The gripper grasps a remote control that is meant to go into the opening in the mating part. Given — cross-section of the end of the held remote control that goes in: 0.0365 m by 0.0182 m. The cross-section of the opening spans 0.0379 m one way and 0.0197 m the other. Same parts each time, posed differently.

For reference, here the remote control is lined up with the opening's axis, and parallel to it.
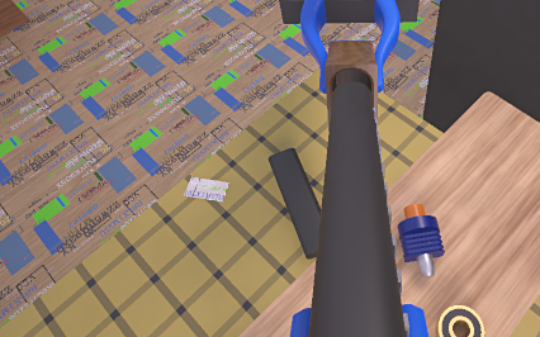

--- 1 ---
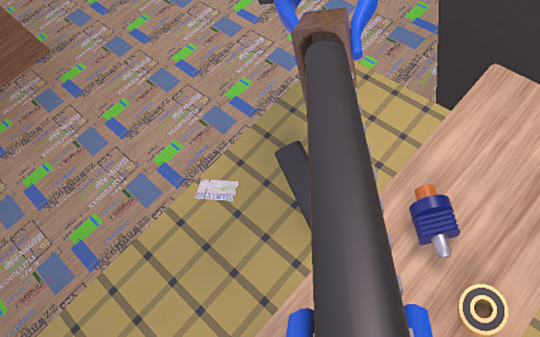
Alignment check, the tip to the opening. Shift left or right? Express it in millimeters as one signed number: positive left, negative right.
0.8

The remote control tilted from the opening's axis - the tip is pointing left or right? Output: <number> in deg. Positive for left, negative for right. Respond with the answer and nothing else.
8

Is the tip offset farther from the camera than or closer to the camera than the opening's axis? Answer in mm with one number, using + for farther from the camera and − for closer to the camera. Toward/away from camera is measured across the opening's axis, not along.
-2.1
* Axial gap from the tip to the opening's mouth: 15.6 mm

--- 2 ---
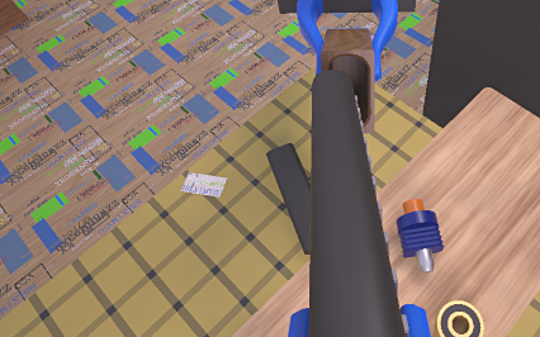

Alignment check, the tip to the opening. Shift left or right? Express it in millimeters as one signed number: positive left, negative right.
-6.7

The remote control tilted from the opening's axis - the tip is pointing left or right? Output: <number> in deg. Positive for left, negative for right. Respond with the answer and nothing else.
4

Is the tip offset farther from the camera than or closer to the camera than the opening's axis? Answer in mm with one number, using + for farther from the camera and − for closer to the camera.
1.2
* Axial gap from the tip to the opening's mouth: 15.6 mm

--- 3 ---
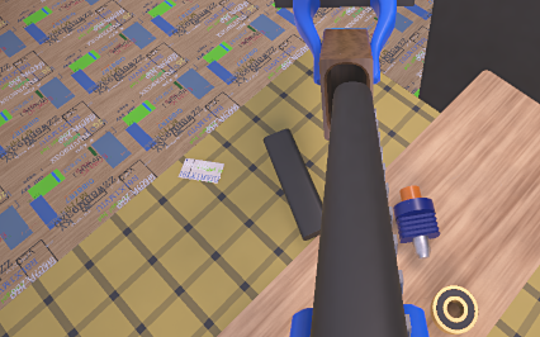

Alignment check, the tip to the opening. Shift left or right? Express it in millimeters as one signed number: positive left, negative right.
2.3

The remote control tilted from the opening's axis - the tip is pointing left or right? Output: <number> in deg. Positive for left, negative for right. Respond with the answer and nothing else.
-1

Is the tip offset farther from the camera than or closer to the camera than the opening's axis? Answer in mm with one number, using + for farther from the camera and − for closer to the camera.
3.6
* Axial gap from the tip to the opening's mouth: 11.7 mm

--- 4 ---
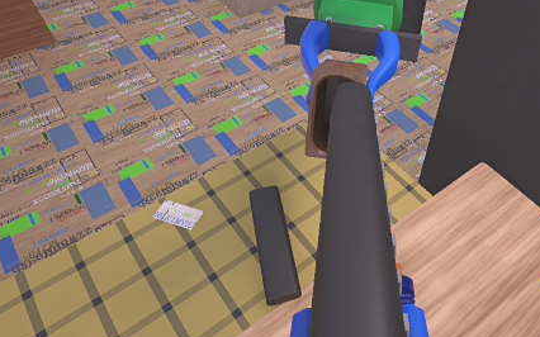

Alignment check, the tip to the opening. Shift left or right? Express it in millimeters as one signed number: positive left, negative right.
8.9

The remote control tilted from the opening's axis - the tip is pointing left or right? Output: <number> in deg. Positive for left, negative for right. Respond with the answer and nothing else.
3

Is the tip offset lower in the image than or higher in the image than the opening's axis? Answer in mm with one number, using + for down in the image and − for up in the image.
0.0

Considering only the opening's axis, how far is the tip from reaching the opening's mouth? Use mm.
Can't tell exactly when looking along the axis: about 0 to 11 mm. A look from the side would help.

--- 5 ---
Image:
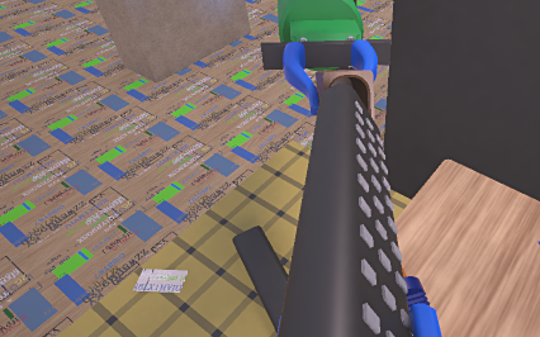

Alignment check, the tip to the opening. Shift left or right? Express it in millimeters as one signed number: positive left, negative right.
-2.3

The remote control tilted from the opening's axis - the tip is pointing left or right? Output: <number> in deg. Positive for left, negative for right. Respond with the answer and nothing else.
-8

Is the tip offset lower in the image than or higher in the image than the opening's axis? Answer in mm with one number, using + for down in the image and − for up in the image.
0.1

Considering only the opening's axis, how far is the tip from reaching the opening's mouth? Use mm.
Can't tell exactly when looking along the axis: about 3 to 25 mm. A look from the side would help.

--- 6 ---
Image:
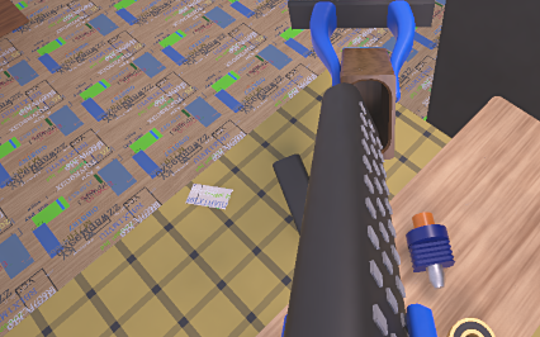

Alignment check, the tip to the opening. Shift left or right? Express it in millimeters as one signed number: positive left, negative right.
-8.3

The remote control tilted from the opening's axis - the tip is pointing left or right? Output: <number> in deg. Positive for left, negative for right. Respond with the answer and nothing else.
0

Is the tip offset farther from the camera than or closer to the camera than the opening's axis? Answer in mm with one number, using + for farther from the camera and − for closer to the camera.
-1.1
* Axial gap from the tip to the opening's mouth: 0.1 mm

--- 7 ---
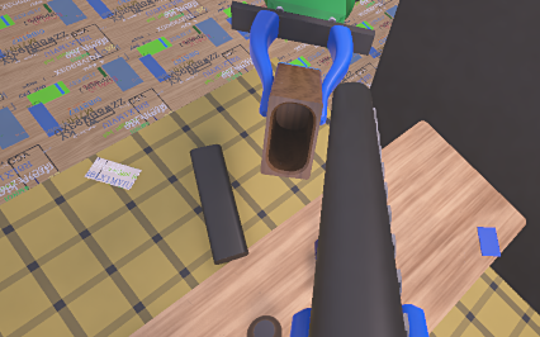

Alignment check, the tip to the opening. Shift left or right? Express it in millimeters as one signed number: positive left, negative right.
30.3

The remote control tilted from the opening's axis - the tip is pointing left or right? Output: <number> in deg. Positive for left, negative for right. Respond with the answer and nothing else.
-4

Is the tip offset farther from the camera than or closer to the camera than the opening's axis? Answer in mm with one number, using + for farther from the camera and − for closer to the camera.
-13.4
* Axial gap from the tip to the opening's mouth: 5.9 mm
